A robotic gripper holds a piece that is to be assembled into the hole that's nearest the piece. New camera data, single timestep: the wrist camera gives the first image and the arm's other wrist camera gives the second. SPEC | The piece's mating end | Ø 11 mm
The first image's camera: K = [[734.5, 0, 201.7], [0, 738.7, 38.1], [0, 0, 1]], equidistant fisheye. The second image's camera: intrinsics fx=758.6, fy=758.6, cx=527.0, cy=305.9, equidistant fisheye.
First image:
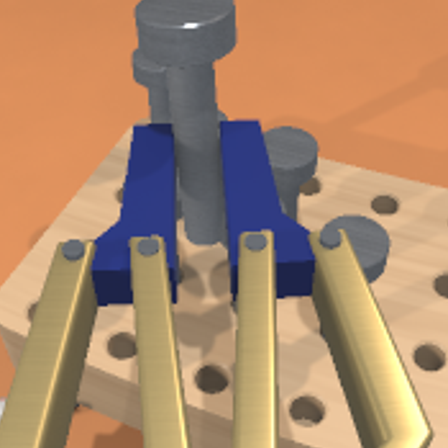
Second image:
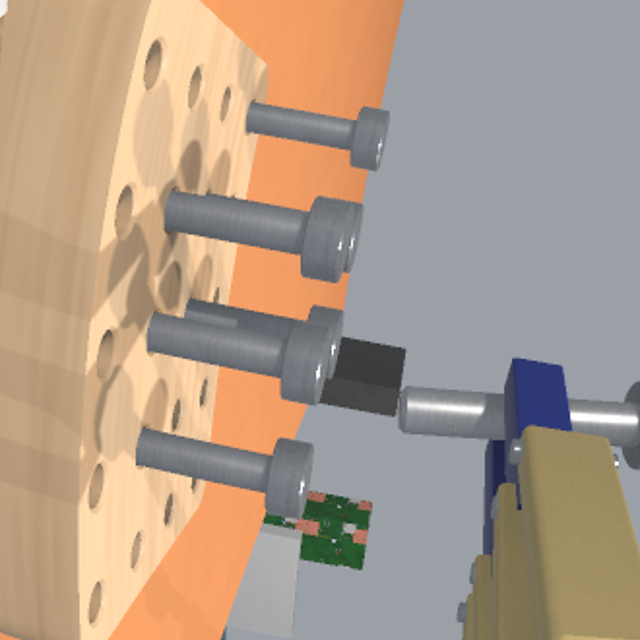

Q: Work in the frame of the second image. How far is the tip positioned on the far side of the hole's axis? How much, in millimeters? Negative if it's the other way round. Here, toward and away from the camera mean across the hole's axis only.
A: 1
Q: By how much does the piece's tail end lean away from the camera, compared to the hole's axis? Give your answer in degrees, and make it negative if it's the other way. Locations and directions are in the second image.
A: 3
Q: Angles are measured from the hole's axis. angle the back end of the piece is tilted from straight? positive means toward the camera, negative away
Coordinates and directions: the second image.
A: -3°
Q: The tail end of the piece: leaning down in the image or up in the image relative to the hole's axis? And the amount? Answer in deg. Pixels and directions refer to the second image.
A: up, 5°
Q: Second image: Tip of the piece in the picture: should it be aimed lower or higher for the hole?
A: higher
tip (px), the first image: [206, 235]
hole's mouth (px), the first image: [212, 377]
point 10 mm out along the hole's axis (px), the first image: [211, 362]
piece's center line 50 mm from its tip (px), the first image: [190, 73]
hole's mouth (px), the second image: [108, 354]
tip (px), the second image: [399, 409]
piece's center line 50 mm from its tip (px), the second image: [605, 423]
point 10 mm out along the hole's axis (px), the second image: [145, 363]
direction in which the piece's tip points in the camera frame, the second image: [-0.97, -0.10, -0.22]
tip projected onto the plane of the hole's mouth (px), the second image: [110, 350]
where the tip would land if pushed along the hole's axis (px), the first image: [211, 373]
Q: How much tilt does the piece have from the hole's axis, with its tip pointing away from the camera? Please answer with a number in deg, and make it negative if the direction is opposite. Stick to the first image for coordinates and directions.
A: -6
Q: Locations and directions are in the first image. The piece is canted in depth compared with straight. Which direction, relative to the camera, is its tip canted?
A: Toward the camera
